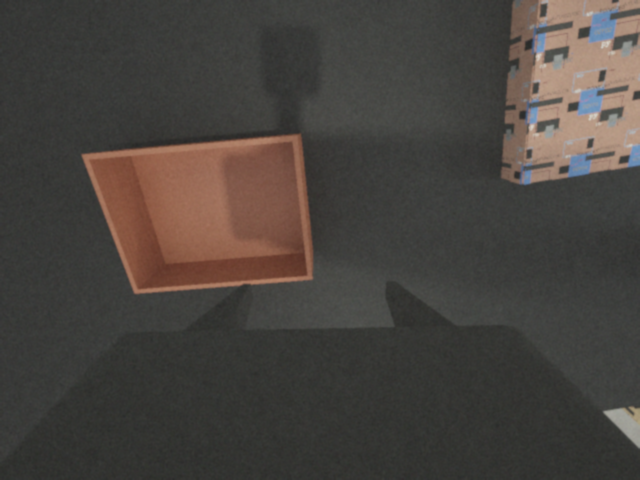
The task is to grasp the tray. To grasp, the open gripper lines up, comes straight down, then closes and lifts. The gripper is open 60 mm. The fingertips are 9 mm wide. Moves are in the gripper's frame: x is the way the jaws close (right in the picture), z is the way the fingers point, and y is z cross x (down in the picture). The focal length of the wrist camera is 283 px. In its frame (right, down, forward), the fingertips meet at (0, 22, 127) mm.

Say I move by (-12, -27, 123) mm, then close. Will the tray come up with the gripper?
Yes.

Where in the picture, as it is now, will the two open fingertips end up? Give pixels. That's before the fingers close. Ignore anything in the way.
(265, 181) and (338, 179)

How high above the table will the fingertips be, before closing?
46 mm

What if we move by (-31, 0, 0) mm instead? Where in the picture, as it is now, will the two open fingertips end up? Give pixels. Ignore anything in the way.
(182, 292) and (316, 290)

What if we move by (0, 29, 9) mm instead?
(261, 330) and (377, 328)

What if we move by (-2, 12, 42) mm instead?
(264, 270) and (364, 268)

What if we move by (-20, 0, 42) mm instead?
(233, 253) and (335, 251)
